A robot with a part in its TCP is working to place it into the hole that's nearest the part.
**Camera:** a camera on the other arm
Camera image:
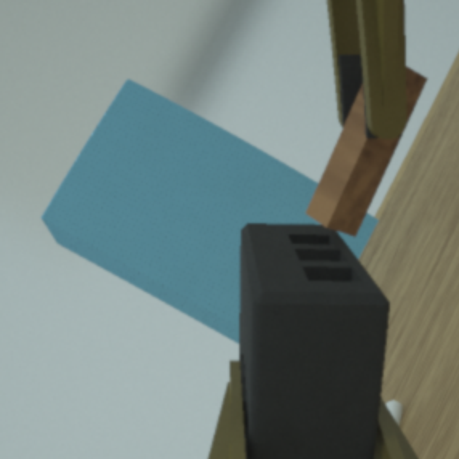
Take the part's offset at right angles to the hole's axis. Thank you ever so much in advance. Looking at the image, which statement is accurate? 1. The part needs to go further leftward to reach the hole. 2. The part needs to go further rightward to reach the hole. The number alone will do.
1
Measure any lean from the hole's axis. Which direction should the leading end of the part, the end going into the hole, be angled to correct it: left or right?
right
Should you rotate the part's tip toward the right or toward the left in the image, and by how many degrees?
Toward the right, 21°
